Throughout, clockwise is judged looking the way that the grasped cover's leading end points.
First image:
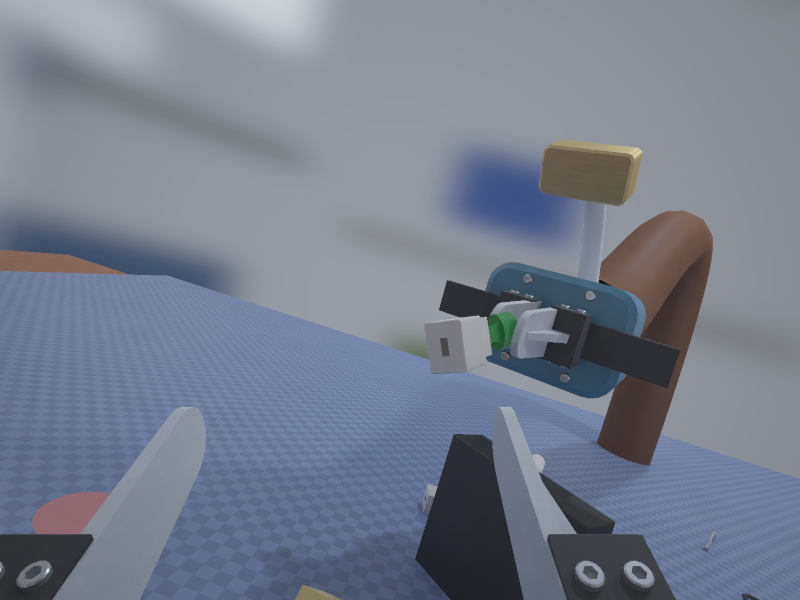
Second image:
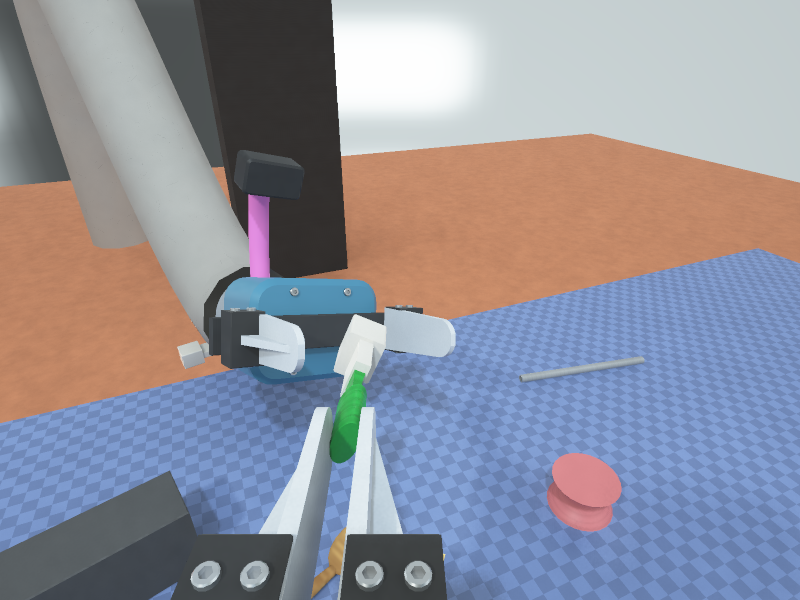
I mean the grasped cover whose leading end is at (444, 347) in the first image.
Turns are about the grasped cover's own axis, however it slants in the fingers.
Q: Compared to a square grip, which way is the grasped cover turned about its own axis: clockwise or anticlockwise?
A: Clockwise
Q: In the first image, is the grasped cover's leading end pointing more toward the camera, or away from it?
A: Toward
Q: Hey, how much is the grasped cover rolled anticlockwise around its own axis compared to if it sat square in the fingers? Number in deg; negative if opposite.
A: -24
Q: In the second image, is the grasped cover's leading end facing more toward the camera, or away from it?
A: Away
